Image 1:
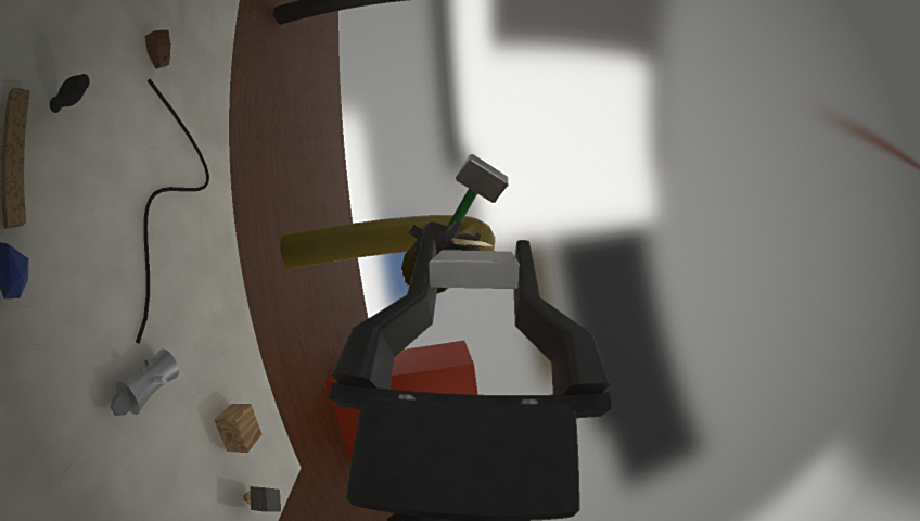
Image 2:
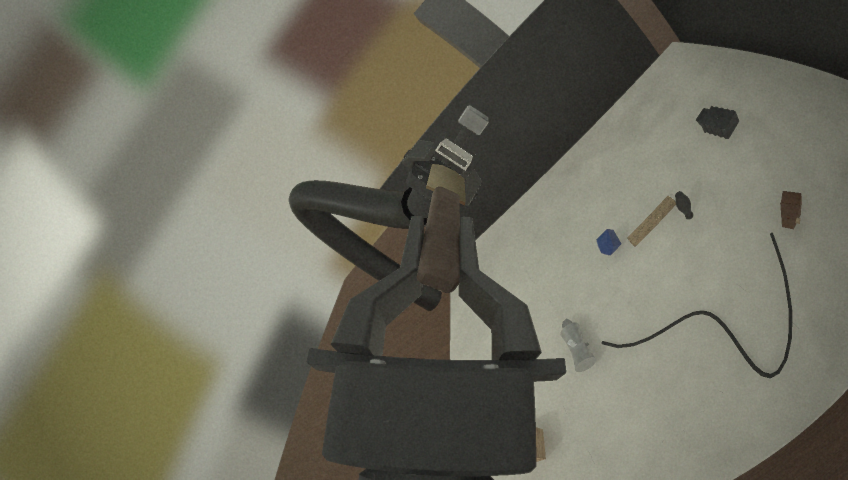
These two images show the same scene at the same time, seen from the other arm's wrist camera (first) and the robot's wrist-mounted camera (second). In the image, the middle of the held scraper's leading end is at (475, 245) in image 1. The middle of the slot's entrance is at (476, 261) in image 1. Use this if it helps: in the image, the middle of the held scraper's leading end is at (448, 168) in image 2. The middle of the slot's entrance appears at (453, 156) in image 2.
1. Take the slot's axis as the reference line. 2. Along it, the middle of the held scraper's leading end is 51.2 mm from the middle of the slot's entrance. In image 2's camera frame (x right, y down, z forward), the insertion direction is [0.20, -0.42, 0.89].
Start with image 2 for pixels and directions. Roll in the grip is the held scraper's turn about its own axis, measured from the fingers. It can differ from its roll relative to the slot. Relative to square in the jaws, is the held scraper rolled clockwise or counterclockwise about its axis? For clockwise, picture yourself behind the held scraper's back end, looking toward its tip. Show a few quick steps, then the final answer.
Across its tip, its midline runs from (441, 165) to (454, 171)
Square in the fingers, that would run from (441, 168) to (455, 168)
So it's rolled about 25° clockwise
So: clockwise
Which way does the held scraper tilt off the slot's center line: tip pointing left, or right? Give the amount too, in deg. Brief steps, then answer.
Tip at (448, 168)
50 mm back along its center line: (445, 196)
If it were straight, that would be at (436, 187)
The difference has a component of 9.2 px right
At about 1.78 px/mm, that's 9.2 / 1.78 = 5.2 mm
Its back end leans asin(5.2 / 50) = 6° that way, so its tip points left
So: 6° left
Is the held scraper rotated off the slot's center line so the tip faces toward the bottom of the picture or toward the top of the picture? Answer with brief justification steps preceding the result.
Tip at (448, 168)
50 mm back along its center line: (445, 196)
If it were straight, that would be at (436, 187)
The difference has a component of 9.5 px toward the bottom of the picture
At about 1.72 px/mm, that's 9.5 / 1.72 = 5.5 mm
Its back end leans asin(5.5 / 50) = 6° that way, so its tip points toward the top of the picture
So: up
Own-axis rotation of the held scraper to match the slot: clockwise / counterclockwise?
clockwise
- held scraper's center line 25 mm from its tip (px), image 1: (470, 243)
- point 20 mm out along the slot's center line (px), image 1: (477, 254)
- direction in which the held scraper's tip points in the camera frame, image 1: [0.07, 0.11, -0.99]
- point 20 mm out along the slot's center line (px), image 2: (450, 160)
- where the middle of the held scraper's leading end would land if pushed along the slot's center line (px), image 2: (456, 156)
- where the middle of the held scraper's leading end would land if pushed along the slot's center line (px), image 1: (471, 258)
